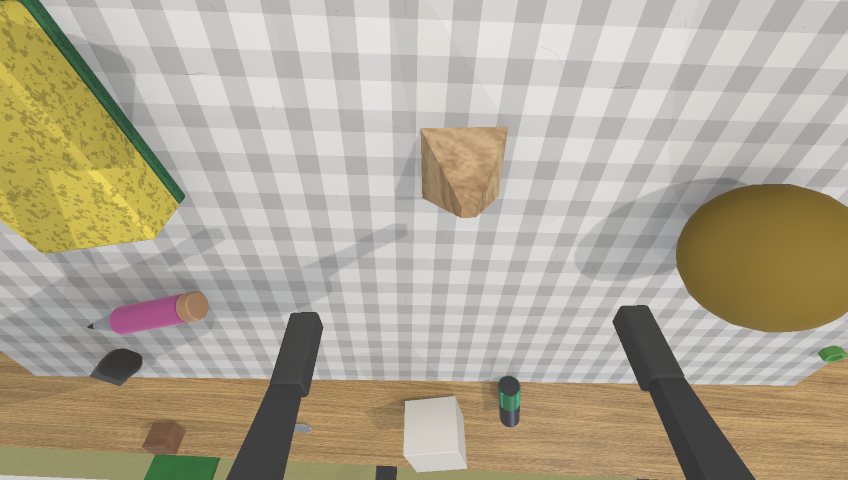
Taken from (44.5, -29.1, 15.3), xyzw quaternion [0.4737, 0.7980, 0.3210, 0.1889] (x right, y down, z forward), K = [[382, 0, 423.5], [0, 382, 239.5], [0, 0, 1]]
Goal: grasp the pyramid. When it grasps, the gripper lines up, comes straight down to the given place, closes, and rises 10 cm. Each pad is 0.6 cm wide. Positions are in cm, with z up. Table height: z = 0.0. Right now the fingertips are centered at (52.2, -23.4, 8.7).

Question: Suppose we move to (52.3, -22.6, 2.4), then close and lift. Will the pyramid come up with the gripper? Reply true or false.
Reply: true

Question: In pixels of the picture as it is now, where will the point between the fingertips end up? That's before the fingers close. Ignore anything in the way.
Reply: (469, 199)

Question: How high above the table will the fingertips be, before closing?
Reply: 2.4 cm

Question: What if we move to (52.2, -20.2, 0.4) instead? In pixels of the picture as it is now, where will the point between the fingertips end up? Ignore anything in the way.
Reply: (509, 191)

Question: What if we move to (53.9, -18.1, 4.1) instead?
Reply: (536, 284)
